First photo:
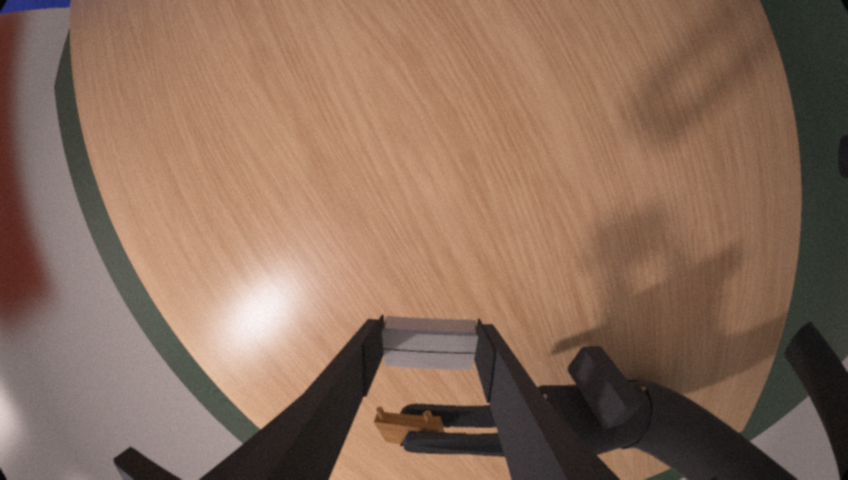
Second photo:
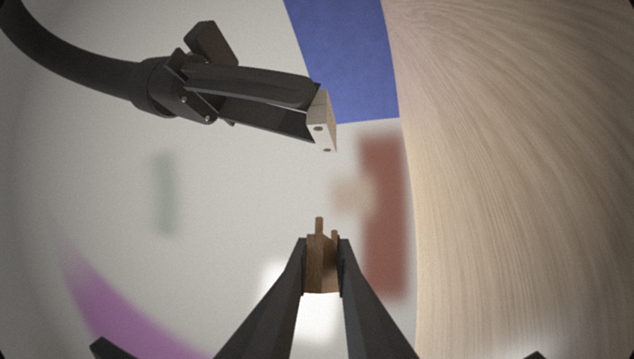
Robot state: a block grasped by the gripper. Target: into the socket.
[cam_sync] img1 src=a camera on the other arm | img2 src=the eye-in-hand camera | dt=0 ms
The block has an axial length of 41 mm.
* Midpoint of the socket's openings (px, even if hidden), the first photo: x=428, y=361
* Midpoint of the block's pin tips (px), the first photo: x=402, y=411
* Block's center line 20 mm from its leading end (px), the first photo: x=409, y=426
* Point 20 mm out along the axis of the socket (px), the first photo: x=427, y=385
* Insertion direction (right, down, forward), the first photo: [0.02, -0.91, -0.41]
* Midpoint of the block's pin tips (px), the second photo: x=327, y=224
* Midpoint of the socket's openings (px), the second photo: x=323, y=140
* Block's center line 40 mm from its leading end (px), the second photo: x=325, y=290
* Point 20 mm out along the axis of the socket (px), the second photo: x=323, y=172
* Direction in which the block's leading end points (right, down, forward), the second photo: [0.04, -0.89, 0.45]
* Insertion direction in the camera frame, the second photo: [0.02, -0.97, 0.26]
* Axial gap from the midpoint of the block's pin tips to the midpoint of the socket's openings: 49 mm
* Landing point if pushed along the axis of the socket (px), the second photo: x=328, y=149
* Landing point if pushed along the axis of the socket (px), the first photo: x=400, y=358
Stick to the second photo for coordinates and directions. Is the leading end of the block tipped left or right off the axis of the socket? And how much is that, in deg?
Right, 1°
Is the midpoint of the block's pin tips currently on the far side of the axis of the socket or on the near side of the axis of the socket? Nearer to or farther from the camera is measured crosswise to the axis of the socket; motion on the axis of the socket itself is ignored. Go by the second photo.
Far side
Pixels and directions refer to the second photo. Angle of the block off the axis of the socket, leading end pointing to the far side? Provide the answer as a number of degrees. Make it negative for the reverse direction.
12
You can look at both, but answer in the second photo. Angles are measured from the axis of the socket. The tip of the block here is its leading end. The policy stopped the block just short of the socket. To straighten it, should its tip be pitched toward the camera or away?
Its tip should be pitched toward the camera.
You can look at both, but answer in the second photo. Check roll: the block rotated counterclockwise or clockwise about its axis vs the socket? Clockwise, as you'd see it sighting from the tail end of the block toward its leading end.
Counterclockwise
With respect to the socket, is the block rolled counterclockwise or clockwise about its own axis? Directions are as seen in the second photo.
Counterclockwise
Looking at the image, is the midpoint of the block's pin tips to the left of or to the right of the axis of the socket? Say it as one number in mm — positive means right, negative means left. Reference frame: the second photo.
3
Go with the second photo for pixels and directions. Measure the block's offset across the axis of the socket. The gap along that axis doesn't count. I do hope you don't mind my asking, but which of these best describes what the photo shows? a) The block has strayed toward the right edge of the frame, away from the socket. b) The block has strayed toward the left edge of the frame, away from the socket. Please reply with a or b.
a
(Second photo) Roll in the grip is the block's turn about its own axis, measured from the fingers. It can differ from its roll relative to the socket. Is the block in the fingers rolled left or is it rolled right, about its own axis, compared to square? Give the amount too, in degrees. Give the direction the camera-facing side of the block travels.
Left, 19°
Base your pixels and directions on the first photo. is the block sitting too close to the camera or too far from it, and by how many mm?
too far from the camera, 2 mm
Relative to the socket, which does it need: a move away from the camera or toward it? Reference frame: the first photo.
toward
